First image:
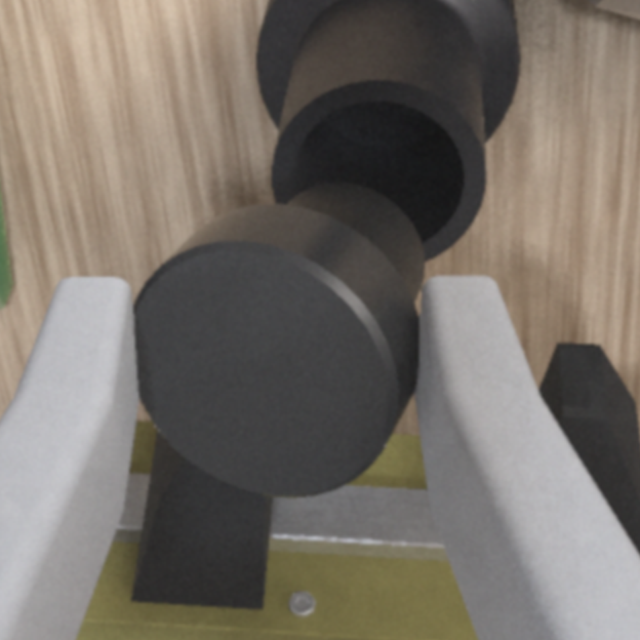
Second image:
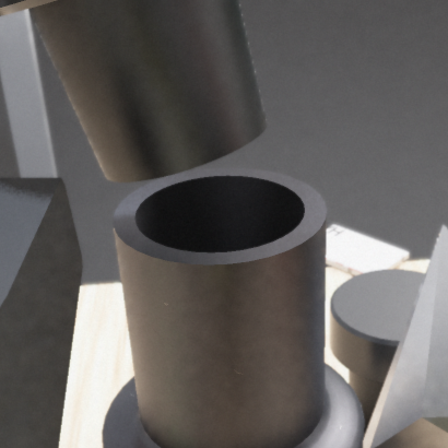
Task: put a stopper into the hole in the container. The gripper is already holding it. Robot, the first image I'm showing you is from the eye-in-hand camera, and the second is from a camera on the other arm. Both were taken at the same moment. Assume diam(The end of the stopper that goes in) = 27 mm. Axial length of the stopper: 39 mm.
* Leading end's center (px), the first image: x=346, y=258
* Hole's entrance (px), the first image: x=377, y=180
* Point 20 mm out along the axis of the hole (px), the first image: x=372, y=245
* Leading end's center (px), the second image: x=186, y=147
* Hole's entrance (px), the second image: x=220, y=210
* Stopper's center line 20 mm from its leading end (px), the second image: x=139, y=10
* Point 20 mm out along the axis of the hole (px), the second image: x=212, y=89
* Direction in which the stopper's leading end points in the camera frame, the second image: [0.28, 0.88, 0.39]
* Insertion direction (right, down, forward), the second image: [0.03, 0.86, 0.51]
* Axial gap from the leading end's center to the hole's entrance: 13.6 mm
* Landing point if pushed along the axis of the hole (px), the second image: x=192, y=230
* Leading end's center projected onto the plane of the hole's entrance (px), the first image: x=351, y=214

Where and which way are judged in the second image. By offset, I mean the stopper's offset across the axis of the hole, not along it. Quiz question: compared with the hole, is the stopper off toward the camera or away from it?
Toward it

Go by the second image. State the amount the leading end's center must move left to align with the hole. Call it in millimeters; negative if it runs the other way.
-4.5

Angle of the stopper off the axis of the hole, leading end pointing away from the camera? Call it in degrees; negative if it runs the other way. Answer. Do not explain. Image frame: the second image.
-7.9

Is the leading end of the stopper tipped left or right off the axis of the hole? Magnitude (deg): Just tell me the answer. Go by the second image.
Right, 14.0°

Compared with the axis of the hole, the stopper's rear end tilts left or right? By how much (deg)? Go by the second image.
Left, 14.0°

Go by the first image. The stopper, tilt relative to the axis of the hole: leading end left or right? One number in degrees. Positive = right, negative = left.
14.9

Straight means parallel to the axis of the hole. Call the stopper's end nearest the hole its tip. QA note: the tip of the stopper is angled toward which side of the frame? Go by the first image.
Right

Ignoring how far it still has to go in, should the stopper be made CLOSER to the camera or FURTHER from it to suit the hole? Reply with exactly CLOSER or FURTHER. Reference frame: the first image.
CLOSER

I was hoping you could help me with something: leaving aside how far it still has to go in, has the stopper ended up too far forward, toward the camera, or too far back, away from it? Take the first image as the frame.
back
